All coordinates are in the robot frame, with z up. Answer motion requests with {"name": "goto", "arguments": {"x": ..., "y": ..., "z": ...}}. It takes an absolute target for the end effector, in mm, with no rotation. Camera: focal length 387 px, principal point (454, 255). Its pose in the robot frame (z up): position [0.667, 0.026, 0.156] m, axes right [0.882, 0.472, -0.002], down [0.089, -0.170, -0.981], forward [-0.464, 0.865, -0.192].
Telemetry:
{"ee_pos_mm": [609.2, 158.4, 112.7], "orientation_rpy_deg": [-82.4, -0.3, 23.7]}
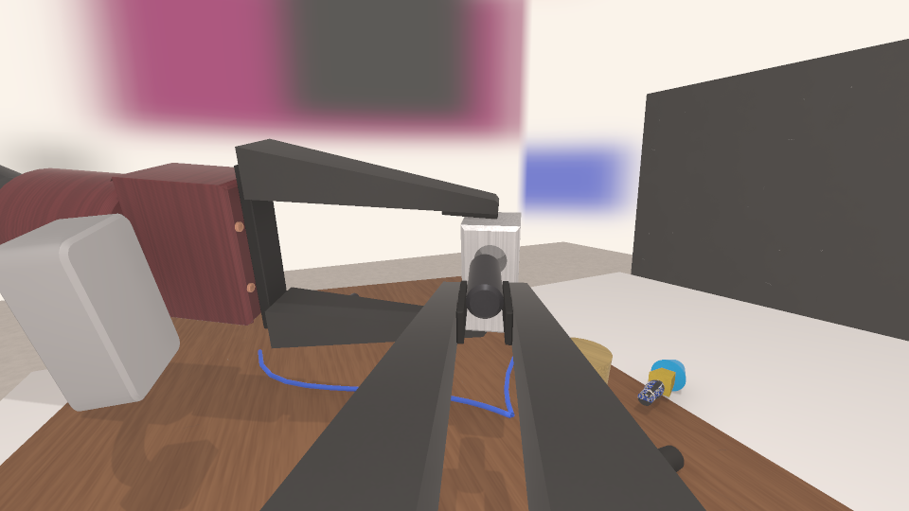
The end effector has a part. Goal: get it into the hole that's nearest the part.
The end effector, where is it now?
[609.2, 158.4, 112.7]
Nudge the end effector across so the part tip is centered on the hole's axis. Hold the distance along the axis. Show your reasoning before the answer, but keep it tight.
Now at [609.2, 158.4, 112.7]
Move by [1.7, 0.6, 0.0]
x: 609.2 + 1.7 = 610.9
y: 158.4 + 0.6 = 159.0
z: 112.7 + 0.0 = 112.7
So: {"name": "goto", "arguments": {"x": 610.9, "y": 159.0, "z": 112.7}}
